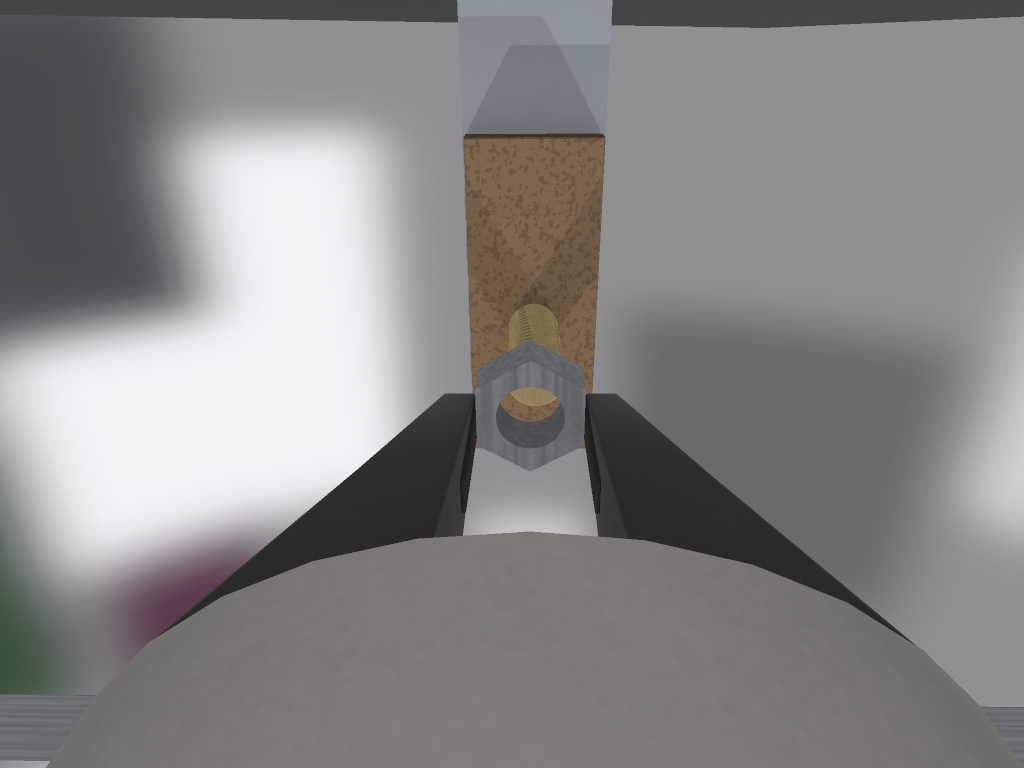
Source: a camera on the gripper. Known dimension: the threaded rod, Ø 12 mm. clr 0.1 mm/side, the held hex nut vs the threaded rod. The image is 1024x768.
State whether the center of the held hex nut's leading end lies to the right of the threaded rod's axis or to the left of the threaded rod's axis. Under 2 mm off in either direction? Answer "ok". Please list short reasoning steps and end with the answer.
Leading end at (530, 393), threaded rod at (535, 381)
Gap along the axis ≈ 8.9 mm
Pushed straight on, it lands at (529, 373)
Its miss has a component of 5.7 px to the left
Scale that way ≈ 4.93 px/mm
Offset = 5.7 / 4.93 = 1.2 mm
So: ok

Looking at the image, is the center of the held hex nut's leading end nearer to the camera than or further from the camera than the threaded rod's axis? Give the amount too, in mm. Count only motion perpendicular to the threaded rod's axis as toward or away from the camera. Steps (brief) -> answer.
Leading end at (530, 393), threaded rod at (535, 381)
Gap along the axis ≈ 8.9 mm
Pushed straight on, it lands at (529, 373)
Its miss has a component of 8.6 px nearer to the camera
Scale that way ≈ 4.44 px/mm
Offset = 8.6 / 4.44 = 1.9 mm
So: nearer, 1.9 mm
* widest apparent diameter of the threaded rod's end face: 56 px
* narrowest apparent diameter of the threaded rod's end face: 50 px
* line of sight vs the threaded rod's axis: 26°
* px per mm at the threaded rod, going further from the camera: 4.4
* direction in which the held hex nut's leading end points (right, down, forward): [0.02, -0.42, 0.91]
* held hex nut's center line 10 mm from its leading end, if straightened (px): (531, 418)
